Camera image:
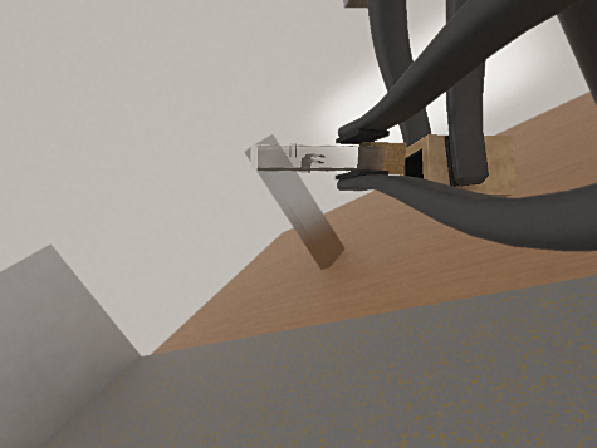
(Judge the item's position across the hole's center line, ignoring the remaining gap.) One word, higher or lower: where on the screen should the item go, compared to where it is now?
lower
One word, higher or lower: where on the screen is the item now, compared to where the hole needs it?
higher
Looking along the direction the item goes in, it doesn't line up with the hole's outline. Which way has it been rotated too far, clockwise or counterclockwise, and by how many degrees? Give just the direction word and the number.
clockwise 18
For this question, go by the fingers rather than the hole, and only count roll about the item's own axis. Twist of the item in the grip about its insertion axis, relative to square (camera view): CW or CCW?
CW
